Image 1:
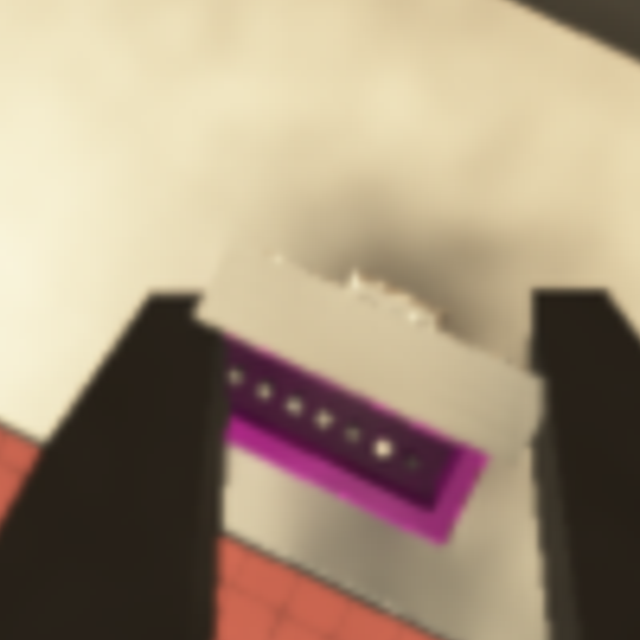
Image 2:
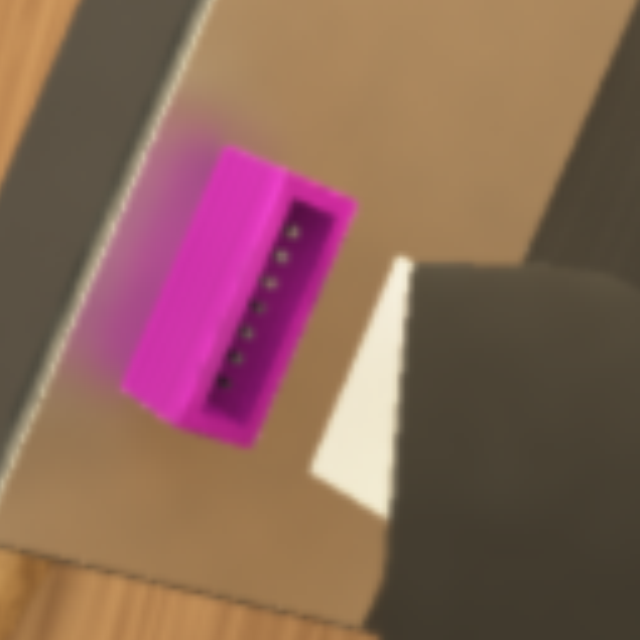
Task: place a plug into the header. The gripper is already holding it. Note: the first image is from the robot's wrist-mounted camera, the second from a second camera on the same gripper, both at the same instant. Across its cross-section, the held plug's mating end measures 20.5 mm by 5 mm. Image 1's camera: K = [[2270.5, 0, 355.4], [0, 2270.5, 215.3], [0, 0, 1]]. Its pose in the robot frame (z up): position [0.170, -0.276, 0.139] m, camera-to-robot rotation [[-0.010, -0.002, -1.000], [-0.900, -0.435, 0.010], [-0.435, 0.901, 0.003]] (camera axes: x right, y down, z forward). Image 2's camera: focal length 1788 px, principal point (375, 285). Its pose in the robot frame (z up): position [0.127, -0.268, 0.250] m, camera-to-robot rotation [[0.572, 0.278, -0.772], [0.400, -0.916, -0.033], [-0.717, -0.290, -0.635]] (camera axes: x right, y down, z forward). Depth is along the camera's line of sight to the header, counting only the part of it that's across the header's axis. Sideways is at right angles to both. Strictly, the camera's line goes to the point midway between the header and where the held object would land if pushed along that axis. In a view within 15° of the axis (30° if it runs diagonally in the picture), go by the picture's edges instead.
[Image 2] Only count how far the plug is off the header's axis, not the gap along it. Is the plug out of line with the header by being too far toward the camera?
No

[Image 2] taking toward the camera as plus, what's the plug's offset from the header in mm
-7.7 mm

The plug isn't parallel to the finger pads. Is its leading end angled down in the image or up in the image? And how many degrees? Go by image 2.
Hard to tell from this view: somewhere between 9° up and 20° down. I'd look again from closer, or from another side.

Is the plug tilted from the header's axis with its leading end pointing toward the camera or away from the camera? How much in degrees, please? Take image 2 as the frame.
toward, 1°

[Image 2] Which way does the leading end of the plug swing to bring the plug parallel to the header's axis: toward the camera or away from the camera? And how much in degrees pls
away, 1°

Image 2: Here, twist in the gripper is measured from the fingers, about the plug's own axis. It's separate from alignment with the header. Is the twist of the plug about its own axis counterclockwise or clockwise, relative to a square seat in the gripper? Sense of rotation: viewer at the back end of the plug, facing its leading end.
clockwise
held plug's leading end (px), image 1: (377, 340)
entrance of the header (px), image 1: (323, 421)
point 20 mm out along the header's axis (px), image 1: (315, 448)
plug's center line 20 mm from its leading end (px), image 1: (374, 349)
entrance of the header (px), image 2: (269, 313)
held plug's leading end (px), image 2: (371, 369)
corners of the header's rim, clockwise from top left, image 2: (293, 197), (337, 216), (245, 427), (199, 412)
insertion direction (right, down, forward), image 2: [-0.57, -0.28, 0.77]
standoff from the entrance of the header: 7.2 mm
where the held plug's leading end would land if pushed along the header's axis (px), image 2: (327, 345)
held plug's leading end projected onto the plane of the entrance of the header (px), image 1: (377, 335)
